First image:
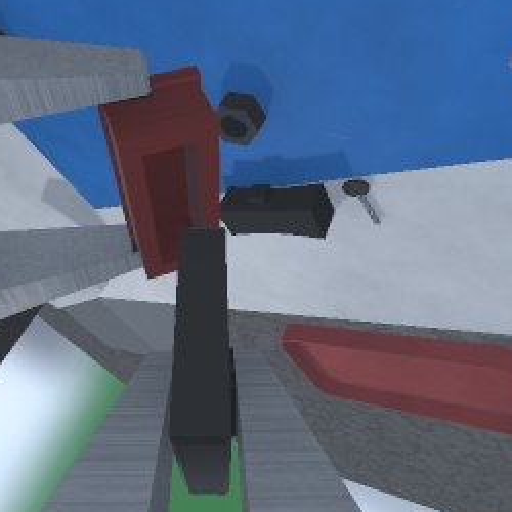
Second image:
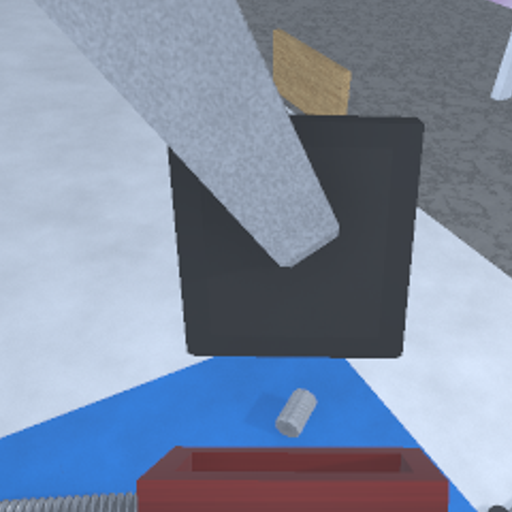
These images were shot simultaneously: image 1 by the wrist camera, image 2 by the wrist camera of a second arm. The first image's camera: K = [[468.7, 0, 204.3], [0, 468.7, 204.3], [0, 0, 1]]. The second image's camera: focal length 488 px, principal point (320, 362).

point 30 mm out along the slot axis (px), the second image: (296, 323)
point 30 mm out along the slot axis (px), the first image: (212, 295)
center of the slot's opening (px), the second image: (296, 461)
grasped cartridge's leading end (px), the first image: (205, 277)
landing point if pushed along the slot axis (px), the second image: (295, 461)
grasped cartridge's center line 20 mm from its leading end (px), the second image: (296, 256)
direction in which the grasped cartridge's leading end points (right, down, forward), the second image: [-0.02, 0.92, 0.40]
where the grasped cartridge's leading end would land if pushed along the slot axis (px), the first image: (178, 210)
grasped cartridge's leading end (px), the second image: (295, 350)
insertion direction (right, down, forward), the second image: [-0.01, 1.00, 0.07]
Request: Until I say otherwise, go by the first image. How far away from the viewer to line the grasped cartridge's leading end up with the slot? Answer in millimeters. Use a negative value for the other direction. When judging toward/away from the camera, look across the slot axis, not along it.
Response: 0.2
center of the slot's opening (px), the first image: (178, 211)
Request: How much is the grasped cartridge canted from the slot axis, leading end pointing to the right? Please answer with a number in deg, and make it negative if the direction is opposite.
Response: 19.2
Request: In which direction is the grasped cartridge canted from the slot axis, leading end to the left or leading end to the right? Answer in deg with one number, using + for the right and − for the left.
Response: 19.2
